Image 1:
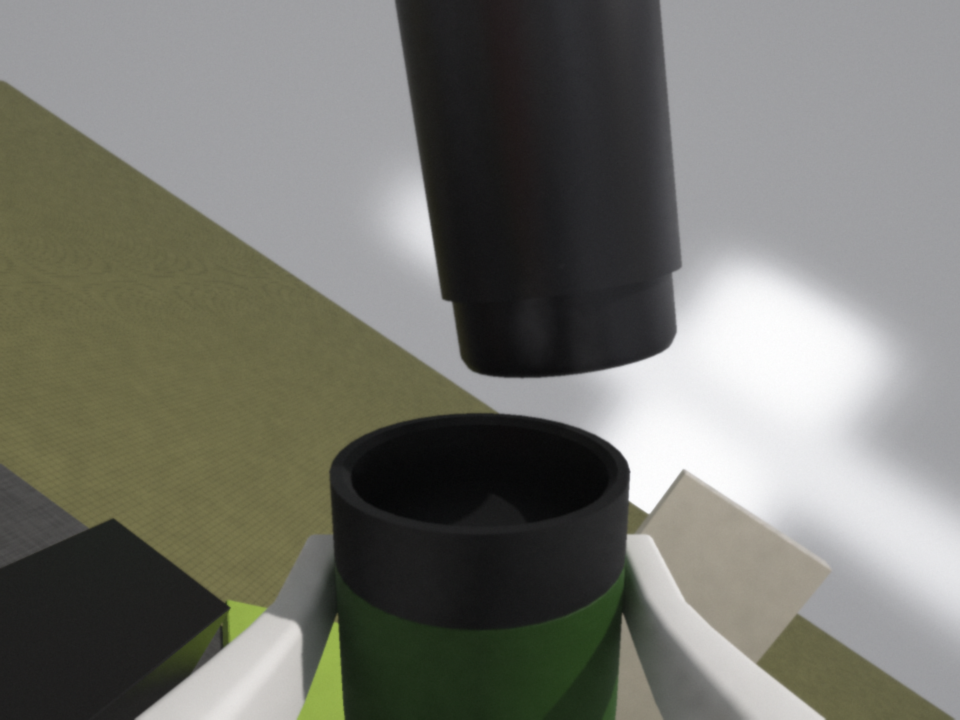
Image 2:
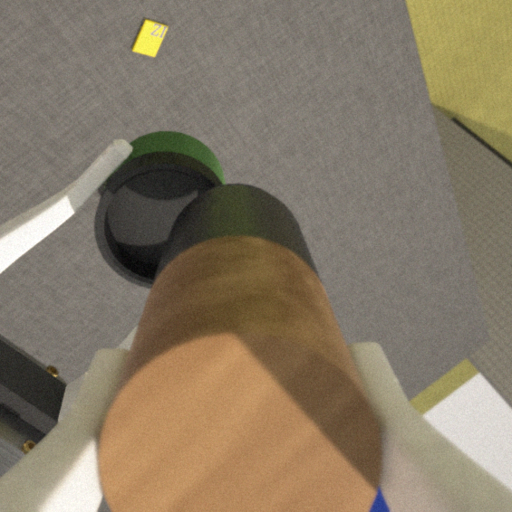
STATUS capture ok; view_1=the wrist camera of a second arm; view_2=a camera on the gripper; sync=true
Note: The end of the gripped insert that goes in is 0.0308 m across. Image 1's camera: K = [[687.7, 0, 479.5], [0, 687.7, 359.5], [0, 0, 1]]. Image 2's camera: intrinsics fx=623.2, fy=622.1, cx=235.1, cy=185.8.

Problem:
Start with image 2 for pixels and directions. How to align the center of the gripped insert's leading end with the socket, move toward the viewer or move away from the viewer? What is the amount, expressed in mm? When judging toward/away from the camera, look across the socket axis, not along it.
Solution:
away, 0.5 mm
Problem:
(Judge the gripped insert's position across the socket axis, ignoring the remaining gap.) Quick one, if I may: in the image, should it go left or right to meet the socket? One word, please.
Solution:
left
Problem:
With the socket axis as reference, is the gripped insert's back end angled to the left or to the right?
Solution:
left
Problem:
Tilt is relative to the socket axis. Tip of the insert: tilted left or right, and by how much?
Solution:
Right by 4°
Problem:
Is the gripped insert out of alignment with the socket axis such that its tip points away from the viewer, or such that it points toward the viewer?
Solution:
away
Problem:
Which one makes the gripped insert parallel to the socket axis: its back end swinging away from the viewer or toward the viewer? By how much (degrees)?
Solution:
away, 8 degrees
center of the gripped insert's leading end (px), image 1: (567, 350)
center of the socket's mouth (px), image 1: (479, 461)
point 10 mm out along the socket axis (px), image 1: (479, 386)
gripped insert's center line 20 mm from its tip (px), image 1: (550, 209)
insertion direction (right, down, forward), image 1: [0.00, 0.97, 0.25]
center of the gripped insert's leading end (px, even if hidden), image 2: (235, 240)
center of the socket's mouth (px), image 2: (164, 229)
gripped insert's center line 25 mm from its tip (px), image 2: (236, 273)
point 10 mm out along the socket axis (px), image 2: (163, 244)
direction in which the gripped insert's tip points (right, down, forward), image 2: [-0.01, -0.21, 0.98]
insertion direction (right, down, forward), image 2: [-0.08, -0.34, 0.94]
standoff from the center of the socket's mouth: 11.2 mm
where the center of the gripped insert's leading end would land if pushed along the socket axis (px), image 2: (232, 223)
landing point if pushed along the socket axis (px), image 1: (565, 423)
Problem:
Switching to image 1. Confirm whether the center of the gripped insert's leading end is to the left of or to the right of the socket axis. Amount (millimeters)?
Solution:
right, 11.6 mm
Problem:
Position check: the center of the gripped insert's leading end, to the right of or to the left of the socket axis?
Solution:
right
